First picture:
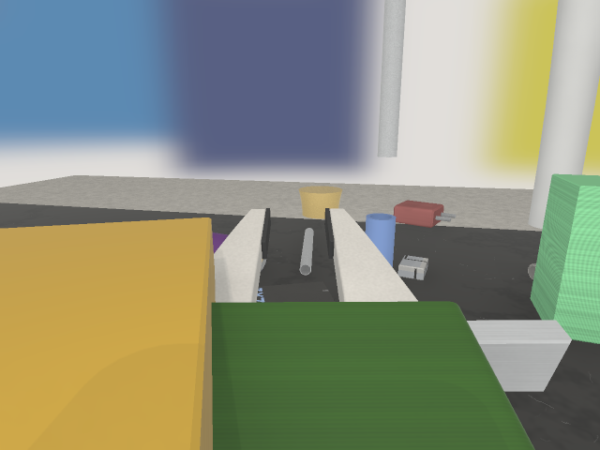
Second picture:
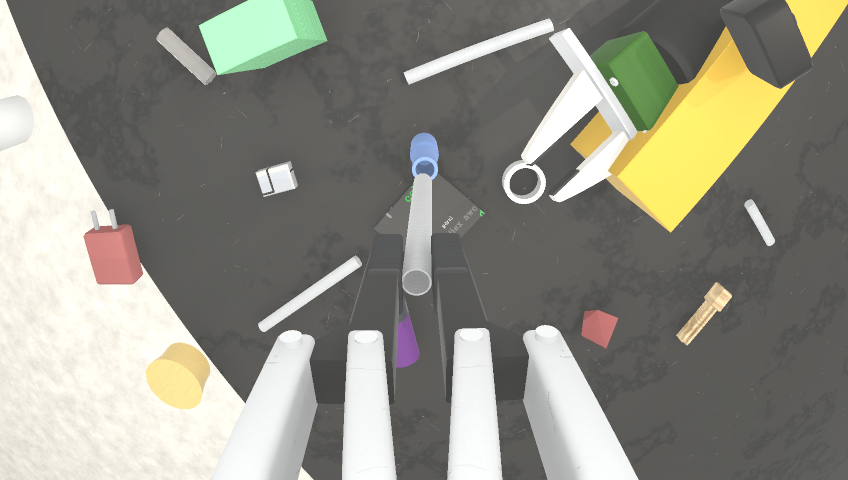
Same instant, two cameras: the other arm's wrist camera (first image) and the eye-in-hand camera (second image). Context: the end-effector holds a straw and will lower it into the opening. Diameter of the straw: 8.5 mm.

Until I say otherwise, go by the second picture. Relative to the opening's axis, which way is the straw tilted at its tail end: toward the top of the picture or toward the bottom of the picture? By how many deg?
Down, 1.0 deg
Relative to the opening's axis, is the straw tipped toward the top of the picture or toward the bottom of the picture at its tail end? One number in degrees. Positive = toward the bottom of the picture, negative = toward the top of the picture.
1.0
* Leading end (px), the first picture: x=387, y=156
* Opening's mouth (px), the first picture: x=380, y=216
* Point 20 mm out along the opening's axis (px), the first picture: x=383, y=173
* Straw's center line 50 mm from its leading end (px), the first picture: x=393, y=34
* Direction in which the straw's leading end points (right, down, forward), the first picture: [0.00, 0.97, 0.23]
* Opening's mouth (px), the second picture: x=425, y=169
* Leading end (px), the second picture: x=422, y=182
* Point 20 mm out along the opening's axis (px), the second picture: x=425, y=179
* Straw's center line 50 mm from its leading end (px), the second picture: x=420, y=220
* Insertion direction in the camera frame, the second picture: [-0.01, -0.38, 0.93]
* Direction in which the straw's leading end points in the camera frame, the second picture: [0.02, -0.39, 0.92]
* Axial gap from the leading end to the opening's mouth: 27.4 mm
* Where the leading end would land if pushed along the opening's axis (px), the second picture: x=422, y=168
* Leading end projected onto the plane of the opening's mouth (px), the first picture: x=383, y=216
